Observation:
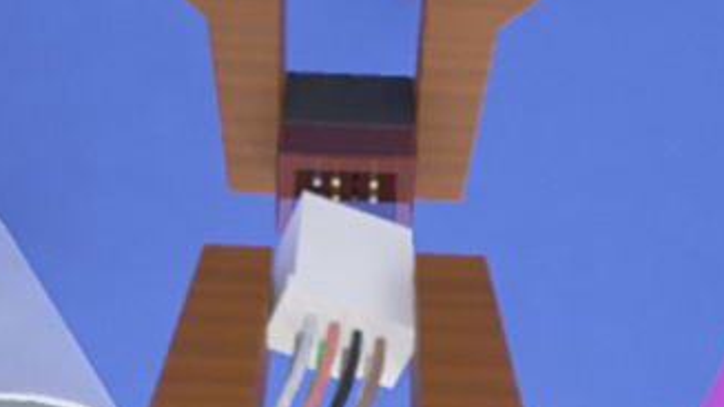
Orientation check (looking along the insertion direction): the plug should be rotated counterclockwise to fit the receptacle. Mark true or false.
True

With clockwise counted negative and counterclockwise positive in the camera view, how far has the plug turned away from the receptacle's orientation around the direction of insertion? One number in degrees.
-20°

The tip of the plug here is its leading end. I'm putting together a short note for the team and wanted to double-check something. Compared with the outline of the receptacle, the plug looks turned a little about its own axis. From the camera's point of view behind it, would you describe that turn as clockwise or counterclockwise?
Clockwise

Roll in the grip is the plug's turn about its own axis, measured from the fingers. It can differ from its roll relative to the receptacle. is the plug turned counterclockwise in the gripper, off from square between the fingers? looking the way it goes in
no

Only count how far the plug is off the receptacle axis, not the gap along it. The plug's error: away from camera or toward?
Toward the camera.

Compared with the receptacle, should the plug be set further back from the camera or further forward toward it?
Further back

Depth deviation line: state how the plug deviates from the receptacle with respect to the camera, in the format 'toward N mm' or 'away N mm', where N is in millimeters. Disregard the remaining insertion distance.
toward 8.4 mm
